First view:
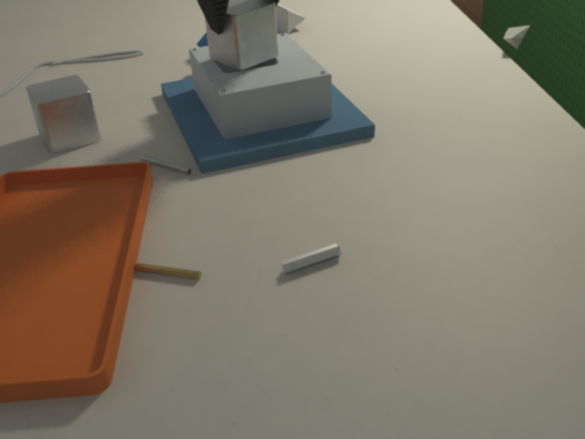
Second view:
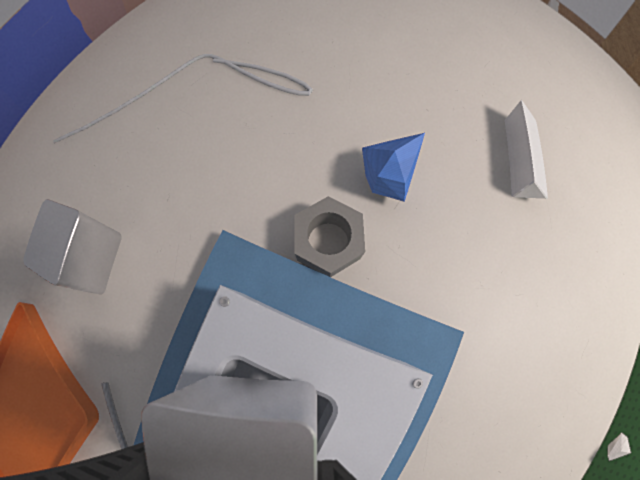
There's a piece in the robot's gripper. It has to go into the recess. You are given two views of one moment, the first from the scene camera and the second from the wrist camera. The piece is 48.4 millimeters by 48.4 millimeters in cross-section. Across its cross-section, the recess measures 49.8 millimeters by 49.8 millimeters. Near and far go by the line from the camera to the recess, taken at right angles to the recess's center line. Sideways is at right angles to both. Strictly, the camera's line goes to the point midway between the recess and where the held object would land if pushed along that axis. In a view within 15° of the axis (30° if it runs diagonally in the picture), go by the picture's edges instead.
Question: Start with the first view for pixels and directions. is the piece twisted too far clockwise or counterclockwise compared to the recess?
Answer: counterclockwise
